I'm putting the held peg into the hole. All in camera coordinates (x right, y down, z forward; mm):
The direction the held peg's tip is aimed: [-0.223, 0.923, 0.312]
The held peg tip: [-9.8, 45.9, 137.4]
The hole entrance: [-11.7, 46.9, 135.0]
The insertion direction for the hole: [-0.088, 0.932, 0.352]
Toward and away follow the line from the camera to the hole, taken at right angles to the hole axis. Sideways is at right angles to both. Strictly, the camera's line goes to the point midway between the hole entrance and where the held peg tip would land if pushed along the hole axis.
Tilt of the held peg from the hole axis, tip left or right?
left
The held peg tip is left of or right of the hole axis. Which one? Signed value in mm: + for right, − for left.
1.9
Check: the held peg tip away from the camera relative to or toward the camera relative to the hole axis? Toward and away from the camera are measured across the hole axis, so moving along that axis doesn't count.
away
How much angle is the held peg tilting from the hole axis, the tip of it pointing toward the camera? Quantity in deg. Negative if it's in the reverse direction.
2
